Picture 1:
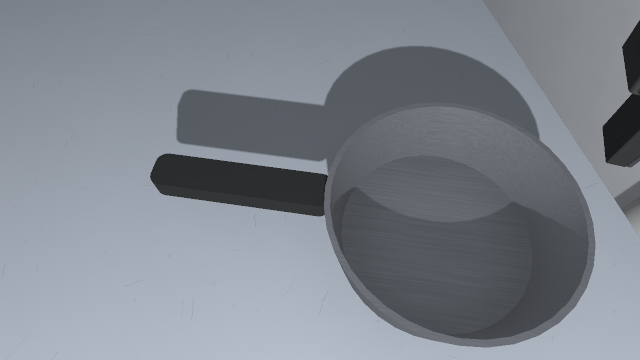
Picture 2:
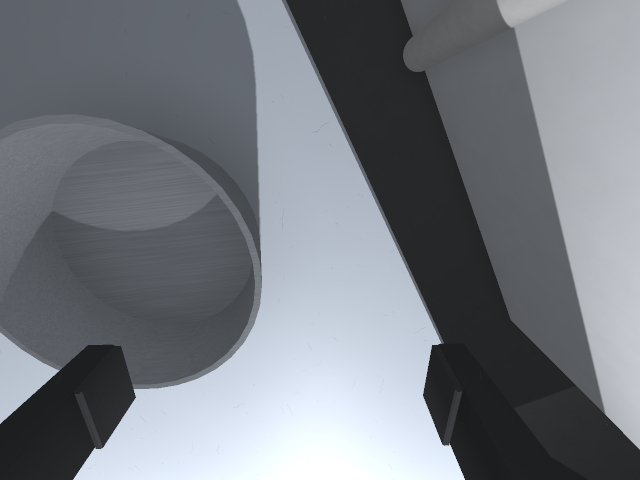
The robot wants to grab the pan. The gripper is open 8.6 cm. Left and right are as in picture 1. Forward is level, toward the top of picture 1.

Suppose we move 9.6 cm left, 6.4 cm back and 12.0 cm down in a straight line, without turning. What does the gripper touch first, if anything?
The pan
